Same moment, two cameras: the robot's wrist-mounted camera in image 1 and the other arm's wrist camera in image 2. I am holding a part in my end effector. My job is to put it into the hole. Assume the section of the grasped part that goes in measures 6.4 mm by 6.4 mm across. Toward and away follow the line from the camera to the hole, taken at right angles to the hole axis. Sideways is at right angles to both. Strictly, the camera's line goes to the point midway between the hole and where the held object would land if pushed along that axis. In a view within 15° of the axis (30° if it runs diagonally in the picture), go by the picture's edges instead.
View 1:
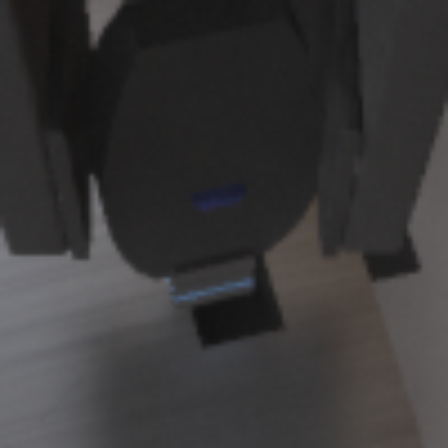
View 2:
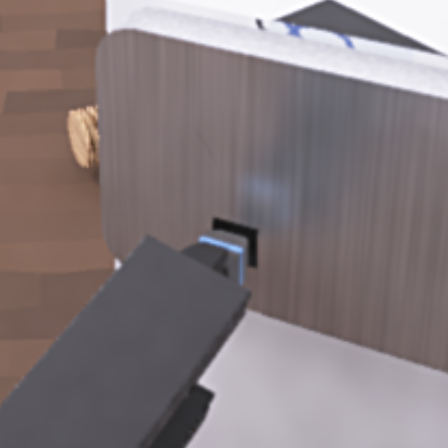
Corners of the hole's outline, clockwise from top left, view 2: (212, 216), (258, 229), (256, 269), (212, 255)
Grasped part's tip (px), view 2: (232, 246)
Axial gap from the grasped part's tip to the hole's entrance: 0.0036 m
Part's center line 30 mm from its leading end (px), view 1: (204, 82)
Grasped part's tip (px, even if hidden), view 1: (203, 276)
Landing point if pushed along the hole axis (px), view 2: (242, 232)
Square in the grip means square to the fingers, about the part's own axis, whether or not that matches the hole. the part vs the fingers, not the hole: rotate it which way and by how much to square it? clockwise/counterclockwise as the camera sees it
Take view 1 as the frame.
clockwise, 14°
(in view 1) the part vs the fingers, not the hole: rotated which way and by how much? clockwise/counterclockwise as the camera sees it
counterclockwise, 14°
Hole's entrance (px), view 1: (232, 300)
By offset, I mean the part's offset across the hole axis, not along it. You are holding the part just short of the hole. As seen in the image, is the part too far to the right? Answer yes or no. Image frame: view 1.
No
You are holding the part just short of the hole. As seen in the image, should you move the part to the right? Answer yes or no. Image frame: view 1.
Yes
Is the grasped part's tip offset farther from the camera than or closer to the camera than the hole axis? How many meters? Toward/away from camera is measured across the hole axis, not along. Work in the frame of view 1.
Farther, 0.0005 m
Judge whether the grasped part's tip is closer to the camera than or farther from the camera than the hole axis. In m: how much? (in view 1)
Farther, 0.0005 m
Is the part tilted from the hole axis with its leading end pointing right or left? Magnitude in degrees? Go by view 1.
Left, 1°
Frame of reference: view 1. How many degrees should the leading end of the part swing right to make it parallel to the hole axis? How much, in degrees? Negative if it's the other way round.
1
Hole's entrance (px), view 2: (234, 242)
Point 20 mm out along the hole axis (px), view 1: (236, 190)
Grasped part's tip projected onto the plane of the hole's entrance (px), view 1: (203, 294)
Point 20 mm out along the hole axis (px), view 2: (176, 321)
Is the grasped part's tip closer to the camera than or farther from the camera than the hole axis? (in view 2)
Closer
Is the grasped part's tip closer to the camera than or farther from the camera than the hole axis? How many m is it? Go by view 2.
Closer, 0.0025 m
